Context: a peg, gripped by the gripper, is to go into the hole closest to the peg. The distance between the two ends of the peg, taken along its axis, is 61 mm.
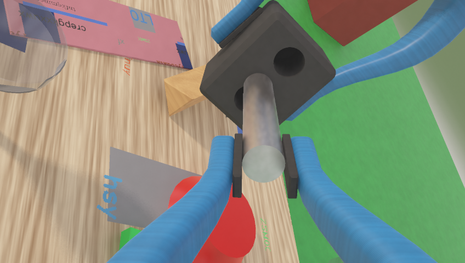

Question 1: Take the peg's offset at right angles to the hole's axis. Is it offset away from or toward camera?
Toward
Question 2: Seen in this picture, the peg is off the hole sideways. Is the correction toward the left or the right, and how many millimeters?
Toward the left, 3.7 mm
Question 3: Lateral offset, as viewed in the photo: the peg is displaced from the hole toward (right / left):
Right
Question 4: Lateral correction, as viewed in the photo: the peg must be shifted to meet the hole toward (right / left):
Left
